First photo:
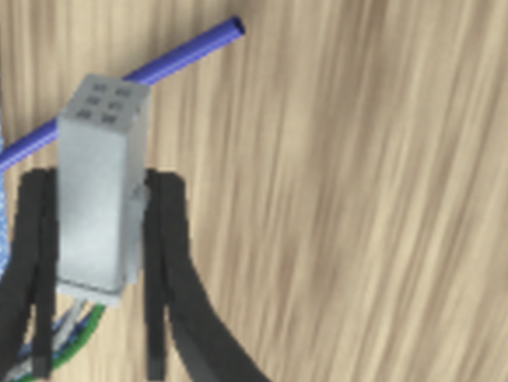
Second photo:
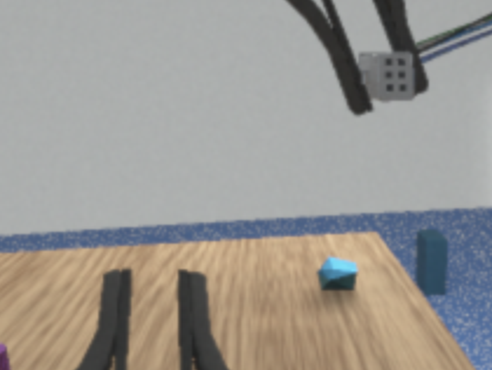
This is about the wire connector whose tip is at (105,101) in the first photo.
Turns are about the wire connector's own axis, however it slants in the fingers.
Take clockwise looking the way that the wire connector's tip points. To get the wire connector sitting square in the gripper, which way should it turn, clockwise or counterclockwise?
clockwise
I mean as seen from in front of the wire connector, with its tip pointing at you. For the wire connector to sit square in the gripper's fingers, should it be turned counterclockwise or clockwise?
counterclockwise
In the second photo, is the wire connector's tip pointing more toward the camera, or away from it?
toward
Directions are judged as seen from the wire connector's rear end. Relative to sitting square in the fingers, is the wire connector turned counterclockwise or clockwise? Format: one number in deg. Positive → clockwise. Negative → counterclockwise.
-17.2
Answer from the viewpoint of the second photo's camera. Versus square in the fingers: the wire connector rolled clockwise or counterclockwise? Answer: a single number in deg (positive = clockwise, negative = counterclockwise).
17.2
